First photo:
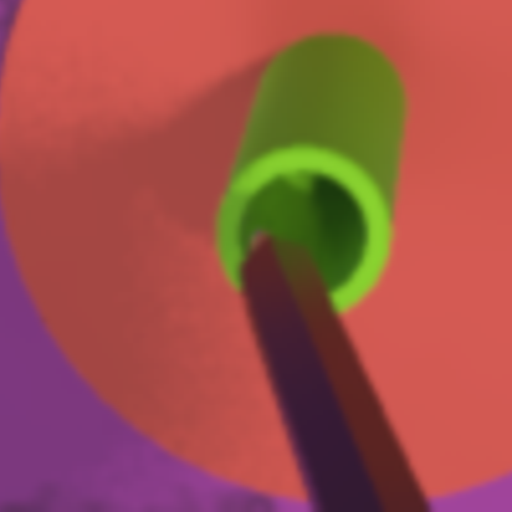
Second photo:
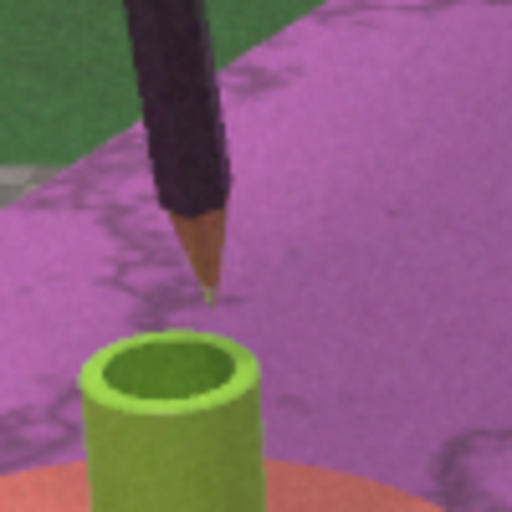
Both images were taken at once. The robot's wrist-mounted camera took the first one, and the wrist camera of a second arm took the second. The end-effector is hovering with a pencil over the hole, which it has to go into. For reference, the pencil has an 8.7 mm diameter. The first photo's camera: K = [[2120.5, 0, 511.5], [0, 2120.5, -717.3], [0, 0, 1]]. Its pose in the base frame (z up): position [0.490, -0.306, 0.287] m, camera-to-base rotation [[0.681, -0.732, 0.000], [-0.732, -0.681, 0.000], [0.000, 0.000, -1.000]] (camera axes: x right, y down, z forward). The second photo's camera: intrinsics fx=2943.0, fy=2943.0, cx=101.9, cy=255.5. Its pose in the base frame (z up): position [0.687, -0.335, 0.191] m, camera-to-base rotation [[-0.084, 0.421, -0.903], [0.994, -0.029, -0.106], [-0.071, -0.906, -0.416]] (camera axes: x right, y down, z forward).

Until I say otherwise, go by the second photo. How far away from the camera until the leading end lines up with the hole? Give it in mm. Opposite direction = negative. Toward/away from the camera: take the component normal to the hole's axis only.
-0.1
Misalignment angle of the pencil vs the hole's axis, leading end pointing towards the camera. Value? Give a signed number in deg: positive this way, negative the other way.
-15
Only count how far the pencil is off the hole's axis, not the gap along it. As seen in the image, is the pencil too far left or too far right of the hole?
Too far right
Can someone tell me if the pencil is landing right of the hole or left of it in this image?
It's landing right of it.
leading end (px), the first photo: [258, 235]
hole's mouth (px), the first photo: [303, 234]
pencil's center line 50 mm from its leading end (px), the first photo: [319, 385]
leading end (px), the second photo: [213, 306]
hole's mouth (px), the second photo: [169, 369]
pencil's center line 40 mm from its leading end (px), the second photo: [167, 16]
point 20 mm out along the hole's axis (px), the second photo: [158, 206]
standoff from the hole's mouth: 7.5 mm
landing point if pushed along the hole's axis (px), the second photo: [217, 366]
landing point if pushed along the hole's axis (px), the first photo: [266, 206]
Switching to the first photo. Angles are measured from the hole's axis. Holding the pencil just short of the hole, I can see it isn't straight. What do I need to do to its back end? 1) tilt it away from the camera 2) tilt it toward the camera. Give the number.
1
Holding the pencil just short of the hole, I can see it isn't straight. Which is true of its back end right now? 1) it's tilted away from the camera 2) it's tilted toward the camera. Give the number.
2
